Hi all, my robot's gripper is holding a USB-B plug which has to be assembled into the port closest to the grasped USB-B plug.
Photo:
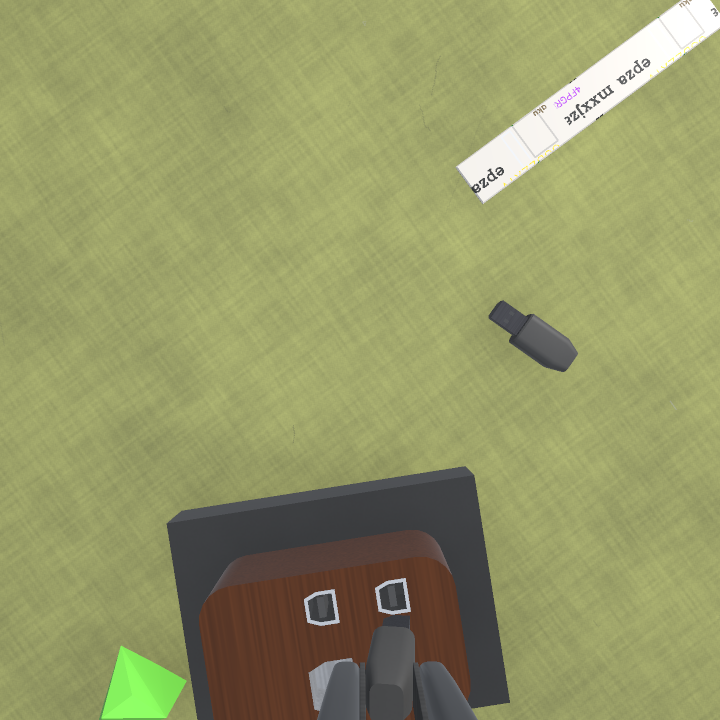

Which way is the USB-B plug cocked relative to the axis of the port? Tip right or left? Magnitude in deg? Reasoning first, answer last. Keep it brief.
Tip at [396, 628]
30 mm back along its center line: [388, 691]
If it were straight, that would be at [405, 688]
The difference has a component of 17.2 px left
At about 4.43 px/mm, that's 17.2 / 4.43 = 3.9 mm
Its back end leans asin(3.9 / 30) = 7° that way, so its tip points right
So: right, 7°
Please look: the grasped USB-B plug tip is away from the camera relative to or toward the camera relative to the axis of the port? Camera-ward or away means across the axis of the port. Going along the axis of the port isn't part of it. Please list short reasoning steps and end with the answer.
Tip at [396, 628], port at [392, 597]
Gap along the axis ≈ 20.4 mm
Pushed straight in, it lands at [392, 599]
Its miss has a component of 2.0 px away from the camera
Scale that way ≈ 3.23 px/mm
Offset = 2.0 / 3.23 = 0.6 mm
So: away
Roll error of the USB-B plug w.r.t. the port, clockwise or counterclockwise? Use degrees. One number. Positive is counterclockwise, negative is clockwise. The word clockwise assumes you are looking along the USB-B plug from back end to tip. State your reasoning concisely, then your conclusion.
Across its tip, its midline runs from [383, 628] to [410, 629]
Matched to the port, that would run from [383, 630] to [410, 627]
So it's rolled about 9° clockwise
So: -9
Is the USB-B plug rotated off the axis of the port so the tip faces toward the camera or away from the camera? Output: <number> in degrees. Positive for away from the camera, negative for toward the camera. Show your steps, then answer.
Tip at [396, 628]
30 mm back along its center line: [388, 691]
If it were straight, that would be at [405, 688]
The difference has a component of 1.1 px away from the camera
At about 4.43 px/mm, that's 1.1 / 4.43 = 0.2 mm
Its back end leans asin(0.2 / 30) = 0° that way
So: 0
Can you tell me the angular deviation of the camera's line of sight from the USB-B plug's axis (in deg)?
26°
